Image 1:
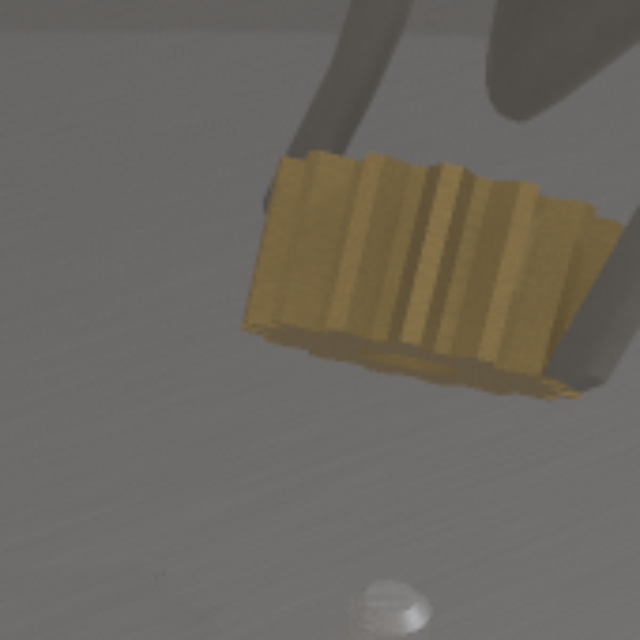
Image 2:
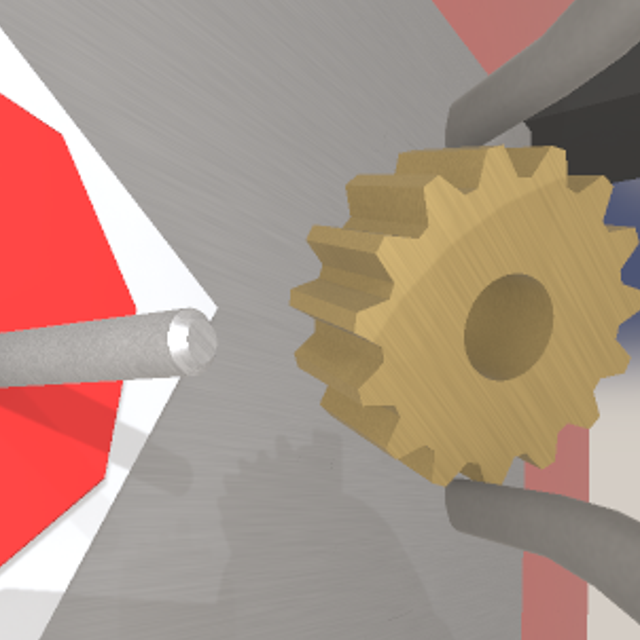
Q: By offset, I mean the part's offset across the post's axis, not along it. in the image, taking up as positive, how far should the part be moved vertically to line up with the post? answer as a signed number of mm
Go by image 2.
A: -2 mm
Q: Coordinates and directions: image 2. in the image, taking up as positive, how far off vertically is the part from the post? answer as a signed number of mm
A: +2 mm
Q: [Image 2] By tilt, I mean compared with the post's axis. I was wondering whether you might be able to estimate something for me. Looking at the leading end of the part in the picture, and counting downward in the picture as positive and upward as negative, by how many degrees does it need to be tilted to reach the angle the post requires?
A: +12.8°
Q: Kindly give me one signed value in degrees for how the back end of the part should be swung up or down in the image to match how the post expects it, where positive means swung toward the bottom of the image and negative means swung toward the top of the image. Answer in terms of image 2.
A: -12.8°
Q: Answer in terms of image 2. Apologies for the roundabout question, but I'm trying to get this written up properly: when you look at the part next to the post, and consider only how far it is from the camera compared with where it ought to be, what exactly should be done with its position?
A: Move it closer to the camera
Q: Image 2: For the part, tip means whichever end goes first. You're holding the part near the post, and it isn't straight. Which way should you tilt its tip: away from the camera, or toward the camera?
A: toward
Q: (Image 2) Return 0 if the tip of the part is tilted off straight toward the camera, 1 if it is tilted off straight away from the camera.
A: 1
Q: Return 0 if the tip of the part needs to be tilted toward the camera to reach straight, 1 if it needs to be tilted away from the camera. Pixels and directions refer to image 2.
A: 0
